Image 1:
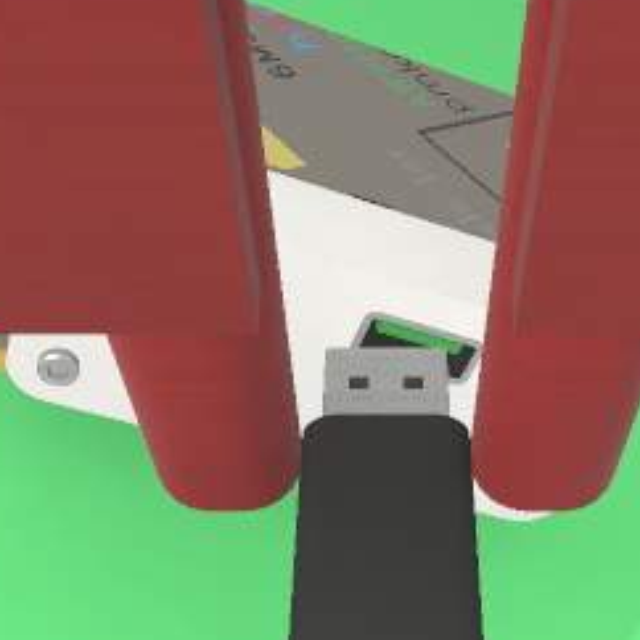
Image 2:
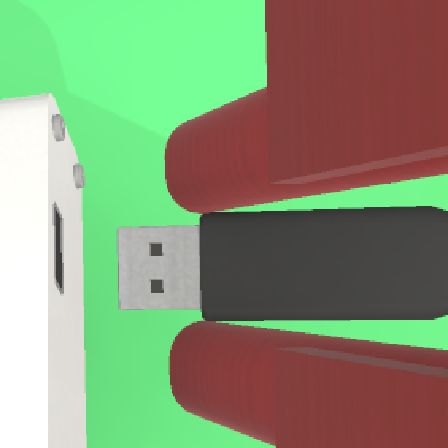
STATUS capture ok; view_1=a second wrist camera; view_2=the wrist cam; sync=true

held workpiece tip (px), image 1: (386, 364)
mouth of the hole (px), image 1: (417, 349)
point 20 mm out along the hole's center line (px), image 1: (435, 476)
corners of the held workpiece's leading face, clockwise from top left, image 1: (325, 346), (446, 346), (445, 382), (326, 382)
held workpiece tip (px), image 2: (119, 268)
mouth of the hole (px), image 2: (58, 248)
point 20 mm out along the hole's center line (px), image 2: (187, 235)
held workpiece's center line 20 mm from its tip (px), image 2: (258, 265)
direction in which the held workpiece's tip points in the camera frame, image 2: [-0.98, 0.02, 0.19]
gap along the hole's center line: 10.1 mm
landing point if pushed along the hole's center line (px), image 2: (52, 274)
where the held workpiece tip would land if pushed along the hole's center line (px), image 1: (379, 304)

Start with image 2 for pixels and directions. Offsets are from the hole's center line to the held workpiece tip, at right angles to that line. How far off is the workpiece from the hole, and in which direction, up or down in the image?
4.0 mm down

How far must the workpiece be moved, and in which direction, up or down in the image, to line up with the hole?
4.0 mm up

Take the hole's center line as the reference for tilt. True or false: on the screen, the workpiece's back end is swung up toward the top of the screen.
False

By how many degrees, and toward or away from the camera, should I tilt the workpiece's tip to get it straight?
2 degrees, toward the camera.

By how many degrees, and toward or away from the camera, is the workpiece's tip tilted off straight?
2 degrees, away from the camera.

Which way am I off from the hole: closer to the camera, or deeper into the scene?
Closer to the camera.

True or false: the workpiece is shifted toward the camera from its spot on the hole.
True

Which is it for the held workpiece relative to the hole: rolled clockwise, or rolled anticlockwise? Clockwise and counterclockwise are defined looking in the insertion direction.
anticlockwise

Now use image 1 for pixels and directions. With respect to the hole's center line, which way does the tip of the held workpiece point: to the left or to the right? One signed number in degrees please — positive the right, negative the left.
4

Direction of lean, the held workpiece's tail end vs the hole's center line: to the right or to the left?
left
